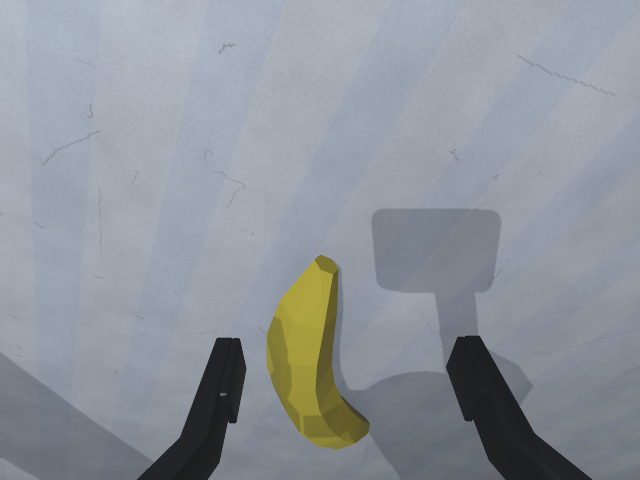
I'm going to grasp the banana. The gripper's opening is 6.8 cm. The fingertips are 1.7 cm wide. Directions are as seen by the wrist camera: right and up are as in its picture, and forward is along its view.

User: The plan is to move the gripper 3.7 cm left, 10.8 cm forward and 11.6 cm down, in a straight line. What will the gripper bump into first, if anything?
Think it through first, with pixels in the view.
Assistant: Path of the gripper's tip: (347, 352) to (277, 473)
Height above the table: 4.3 cm to 2.3 cm
Nothing is in the way.
Answer: Nothing

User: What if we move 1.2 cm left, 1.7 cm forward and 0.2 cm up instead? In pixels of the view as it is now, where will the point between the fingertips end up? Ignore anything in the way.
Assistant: (313, 332)

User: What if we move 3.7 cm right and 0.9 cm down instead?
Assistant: (461, 381)

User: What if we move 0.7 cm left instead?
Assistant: (325, 352)

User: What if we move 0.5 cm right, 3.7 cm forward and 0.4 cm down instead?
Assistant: (351, 332)
